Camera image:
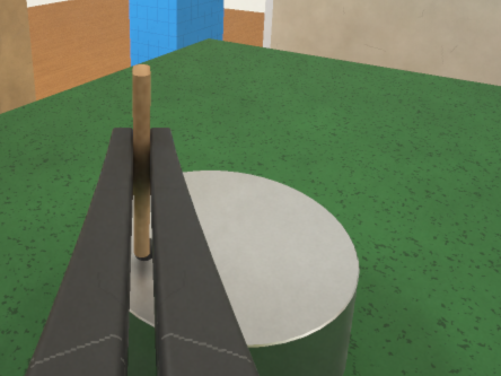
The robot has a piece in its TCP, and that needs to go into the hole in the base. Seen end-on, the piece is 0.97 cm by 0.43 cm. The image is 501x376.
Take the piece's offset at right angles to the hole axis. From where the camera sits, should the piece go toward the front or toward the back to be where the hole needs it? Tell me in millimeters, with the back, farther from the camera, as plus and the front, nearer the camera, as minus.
+2.9 mm
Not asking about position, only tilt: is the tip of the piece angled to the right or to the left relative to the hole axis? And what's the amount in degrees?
1° left
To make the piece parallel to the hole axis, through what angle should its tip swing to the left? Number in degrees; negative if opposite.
-1
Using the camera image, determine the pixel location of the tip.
(141, 245)
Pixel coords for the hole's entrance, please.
(145, 248)
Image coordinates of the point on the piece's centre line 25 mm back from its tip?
(141, 165)
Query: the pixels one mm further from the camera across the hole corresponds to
2.3
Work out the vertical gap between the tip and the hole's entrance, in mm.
3.2
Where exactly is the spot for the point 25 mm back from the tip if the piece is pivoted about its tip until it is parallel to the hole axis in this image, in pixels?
(139, 165)
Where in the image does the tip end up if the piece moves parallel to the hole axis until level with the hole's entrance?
(141, 255)
